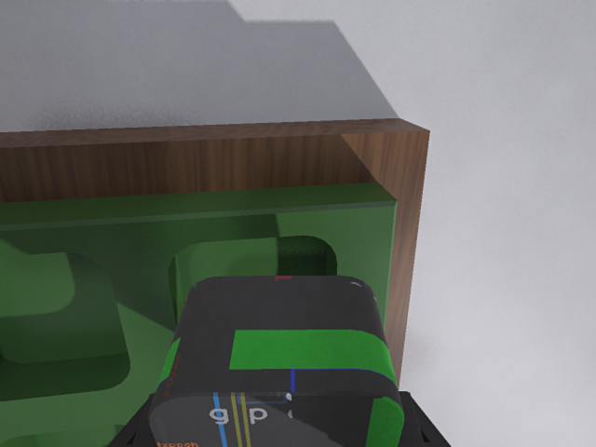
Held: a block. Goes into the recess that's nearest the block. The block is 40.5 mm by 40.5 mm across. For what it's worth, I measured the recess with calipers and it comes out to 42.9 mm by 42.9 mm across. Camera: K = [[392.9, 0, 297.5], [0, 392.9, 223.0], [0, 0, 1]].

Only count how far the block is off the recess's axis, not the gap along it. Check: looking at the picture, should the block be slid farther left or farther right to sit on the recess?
Farther left
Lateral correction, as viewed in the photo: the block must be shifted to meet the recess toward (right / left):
Left
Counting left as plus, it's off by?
-5.3 mm
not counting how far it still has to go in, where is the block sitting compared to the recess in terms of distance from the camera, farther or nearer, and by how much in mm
nearer, 1.5 mm
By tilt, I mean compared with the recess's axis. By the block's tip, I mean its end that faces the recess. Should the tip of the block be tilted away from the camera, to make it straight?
Yes
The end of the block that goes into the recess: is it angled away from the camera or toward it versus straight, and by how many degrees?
Toward the camera, 9°
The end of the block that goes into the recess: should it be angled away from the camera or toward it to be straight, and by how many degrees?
Away from the camera, 9°
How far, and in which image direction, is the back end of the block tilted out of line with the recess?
8° to the left
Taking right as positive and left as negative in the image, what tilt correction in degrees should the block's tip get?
-8°
